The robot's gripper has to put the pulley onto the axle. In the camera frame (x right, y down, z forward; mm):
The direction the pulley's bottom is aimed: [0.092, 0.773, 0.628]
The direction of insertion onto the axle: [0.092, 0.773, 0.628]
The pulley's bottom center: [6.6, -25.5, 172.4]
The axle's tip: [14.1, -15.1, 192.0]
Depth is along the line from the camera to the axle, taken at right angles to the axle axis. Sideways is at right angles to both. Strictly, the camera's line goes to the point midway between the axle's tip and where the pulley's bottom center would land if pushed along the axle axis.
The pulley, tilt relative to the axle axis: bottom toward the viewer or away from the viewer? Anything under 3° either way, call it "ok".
ok

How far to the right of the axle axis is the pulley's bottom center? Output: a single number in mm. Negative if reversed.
-5.5

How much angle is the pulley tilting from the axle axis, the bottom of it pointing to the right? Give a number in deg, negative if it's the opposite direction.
0

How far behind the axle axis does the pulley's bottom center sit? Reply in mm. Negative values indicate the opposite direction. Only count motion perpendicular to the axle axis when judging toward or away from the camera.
-8.7
